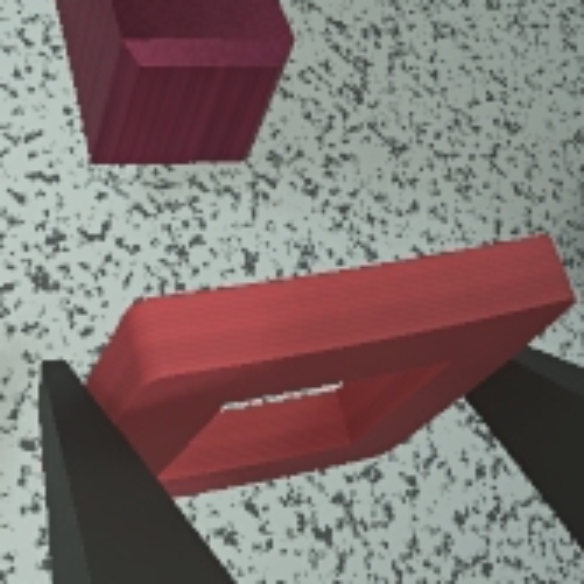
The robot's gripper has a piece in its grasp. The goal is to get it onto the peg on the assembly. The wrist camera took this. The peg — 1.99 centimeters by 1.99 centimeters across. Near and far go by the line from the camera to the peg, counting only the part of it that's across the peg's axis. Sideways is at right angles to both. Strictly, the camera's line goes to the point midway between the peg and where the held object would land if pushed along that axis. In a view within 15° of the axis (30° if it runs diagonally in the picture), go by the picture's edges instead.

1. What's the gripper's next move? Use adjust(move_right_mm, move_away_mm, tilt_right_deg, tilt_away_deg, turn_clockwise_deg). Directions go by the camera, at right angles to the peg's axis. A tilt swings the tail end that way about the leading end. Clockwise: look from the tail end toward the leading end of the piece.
adjust(-1.8, -5.3, -1, -8, 0)
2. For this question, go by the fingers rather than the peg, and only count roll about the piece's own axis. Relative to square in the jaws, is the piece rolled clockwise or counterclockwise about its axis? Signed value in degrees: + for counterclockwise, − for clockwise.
2
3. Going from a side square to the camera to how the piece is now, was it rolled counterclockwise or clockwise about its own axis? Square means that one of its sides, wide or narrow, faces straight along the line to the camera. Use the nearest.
clockwise
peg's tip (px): (194, 117)
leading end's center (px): (280, 365)
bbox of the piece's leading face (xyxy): [37, 229, 558, 461]
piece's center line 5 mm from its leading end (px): (293, 412)
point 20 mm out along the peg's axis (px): (237, 269)
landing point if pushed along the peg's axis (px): (218, 140)
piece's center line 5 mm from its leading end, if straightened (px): (291, 410)
